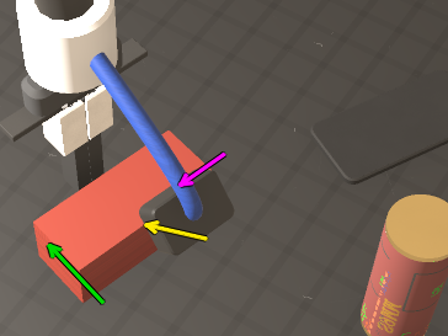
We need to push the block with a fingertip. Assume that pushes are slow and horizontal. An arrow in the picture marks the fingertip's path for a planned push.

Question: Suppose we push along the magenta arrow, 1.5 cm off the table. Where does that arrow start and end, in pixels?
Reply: From (223, 154) to (180, 184)

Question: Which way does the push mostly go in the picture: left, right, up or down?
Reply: left

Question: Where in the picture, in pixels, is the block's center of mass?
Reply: (126, 215)

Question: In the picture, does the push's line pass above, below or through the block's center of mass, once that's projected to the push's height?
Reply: Through it

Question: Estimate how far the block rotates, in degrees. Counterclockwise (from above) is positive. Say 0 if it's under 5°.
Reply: 0
